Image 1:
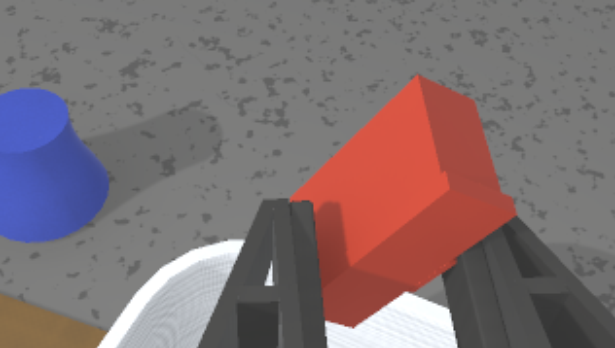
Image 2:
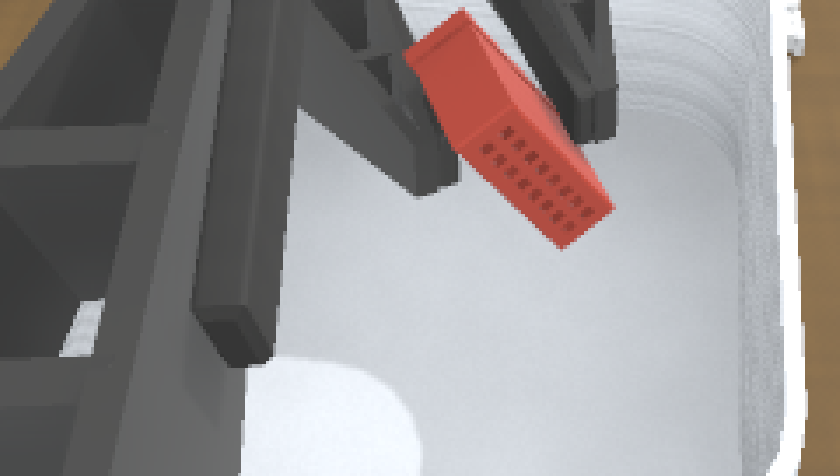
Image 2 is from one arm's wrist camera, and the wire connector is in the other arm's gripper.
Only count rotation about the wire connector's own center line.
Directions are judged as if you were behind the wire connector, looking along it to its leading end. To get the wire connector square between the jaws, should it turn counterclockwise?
yes
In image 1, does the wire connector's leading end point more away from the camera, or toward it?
away
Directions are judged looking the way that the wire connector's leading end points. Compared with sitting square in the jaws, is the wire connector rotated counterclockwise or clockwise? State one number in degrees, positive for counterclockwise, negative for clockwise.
-31
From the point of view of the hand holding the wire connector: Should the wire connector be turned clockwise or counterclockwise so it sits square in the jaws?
counterclockwise
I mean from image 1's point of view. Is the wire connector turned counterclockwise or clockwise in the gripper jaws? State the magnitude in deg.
clockwise, 31 degrees
